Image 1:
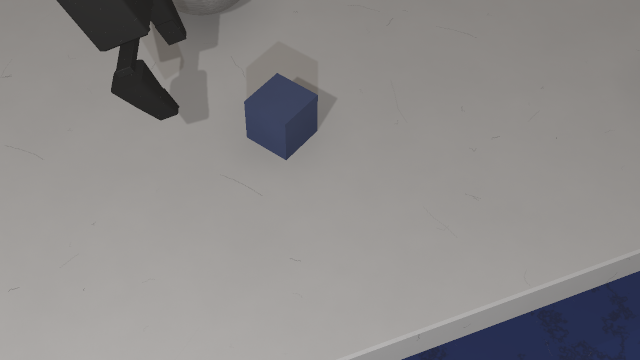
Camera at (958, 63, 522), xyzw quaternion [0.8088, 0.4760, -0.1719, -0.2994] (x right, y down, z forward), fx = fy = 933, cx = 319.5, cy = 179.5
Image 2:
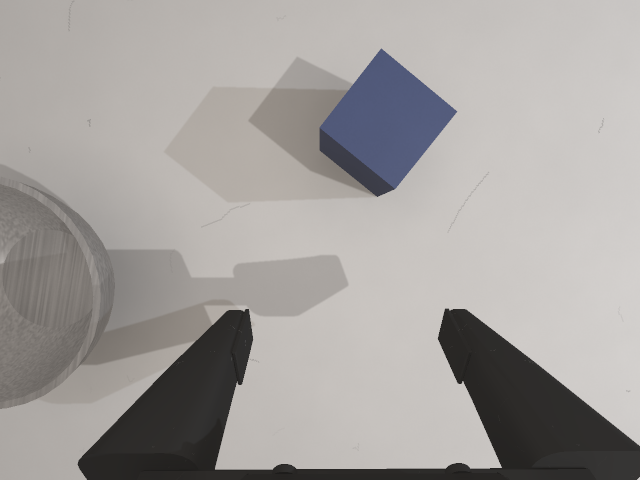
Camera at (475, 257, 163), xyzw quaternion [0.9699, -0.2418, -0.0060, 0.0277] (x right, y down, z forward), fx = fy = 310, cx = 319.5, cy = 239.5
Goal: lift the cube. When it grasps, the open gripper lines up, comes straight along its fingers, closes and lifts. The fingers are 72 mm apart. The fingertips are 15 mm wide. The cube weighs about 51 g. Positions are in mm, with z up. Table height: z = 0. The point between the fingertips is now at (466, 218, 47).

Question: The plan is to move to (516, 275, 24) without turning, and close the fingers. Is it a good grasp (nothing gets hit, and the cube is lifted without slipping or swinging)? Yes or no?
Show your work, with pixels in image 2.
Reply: Open fingertips: (300, 142) and (464, 142)
Their height above the table: 24 mm
Way in: clear.
The fingers overlap it by 19 mm from their tips.
Width at the pads: 52 mm
Once gripped, the pads press on it about 15° from head-on.
Weight: about 51 g
Center of mass: (378, 133)
The pads can hold that.
Answer: Yes
